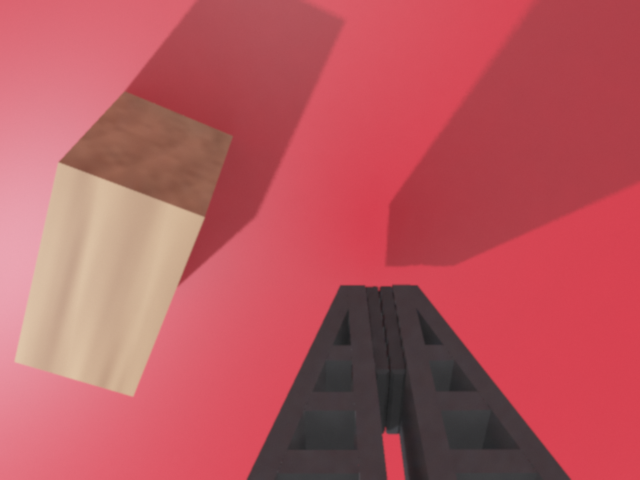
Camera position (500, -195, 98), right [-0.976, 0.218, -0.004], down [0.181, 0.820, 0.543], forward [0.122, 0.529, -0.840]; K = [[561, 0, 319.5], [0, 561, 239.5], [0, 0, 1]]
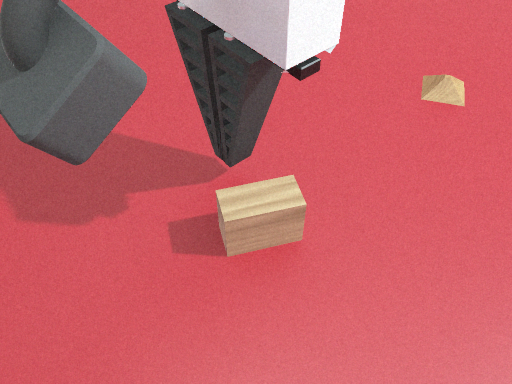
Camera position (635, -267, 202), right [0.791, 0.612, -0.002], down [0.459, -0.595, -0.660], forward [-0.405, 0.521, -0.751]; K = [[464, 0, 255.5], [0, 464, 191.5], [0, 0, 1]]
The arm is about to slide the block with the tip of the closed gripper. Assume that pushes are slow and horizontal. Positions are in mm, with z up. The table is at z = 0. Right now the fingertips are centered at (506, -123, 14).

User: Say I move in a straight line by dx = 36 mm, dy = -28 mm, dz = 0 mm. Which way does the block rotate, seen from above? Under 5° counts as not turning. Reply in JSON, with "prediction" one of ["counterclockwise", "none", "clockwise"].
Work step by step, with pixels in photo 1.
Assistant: The push goes from (376, 316) to (146, 229).
In photo 1, it goes mostly left.
The center of mass is at (128, 243).
The push's line passes above the center of mass.
Pushing left, above the center of mass, turns it counterclockwise.
Answer: {"prediction": "counterclockwise"}
